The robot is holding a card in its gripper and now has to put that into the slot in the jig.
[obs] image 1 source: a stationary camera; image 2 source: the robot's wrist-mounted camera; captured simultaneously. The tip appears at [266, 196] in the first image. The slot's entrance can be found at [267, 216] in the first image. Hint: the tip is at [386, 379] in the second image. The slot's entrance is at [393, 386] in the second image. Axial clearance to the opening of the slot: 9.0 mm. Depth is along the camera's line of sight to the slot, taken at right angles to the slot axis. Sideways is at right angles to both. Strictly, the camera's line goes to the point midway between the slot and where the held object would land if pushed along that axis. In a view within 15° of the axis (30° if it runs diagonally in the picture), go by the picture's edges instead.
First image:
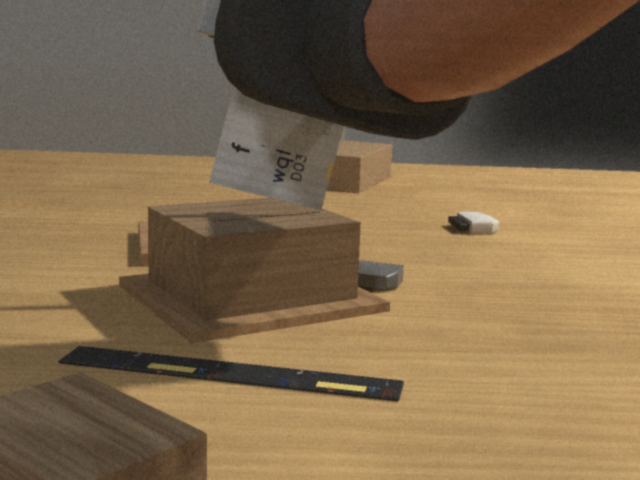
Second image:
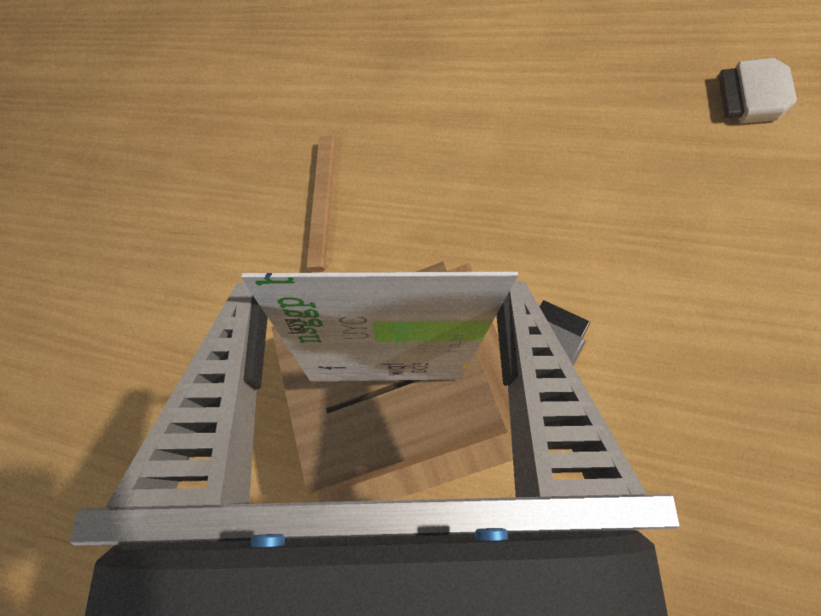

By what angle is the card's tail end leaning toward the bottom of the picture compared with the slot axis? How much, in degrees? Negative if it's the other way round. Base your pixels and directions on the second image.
-11
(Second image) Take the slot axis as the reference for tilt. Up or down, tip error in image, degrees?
Down 11°
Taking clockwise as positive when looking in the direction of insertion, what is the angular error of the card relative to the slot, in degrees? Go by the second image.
16°
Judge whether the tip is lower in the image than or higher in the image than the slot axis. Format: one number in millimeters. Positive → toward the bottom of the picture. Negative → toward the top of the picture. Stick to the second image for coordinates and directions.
-1
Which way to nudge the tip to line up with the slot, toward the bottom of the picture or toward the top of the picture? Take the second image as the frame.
Down
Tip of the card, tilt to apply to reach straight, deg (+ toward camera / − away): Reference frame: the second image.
10°
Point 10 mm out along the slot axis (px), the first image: [267, 195]
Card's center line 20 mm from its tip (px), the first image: [277, 154]
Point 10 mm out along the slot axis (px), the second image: [386, 382]
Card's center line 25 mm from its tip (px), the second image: [385, 359]
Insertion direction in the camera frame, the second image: [0.21, 0.30, 0.93]
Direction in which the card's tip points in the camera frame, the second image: [-0.03, 0.37, 0.93]
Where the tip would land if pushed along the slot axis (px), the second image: [392, 383]
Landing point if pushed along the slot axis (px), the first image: [265, 216]
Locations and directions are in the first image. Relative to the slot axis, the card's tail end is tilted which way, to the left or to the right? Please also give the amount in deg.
13° right
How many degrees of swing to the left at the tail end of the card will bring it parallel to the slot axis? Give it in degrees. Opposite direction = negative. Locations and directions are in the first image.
13
